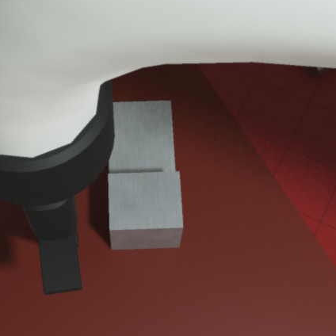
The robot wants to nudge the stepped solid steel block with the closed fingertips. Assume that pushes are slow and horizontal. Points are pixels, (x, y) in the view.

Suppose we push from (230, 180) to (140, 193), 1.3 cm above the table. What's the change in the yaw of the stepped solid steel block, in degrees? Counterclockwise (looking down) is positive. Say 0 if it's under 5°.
0
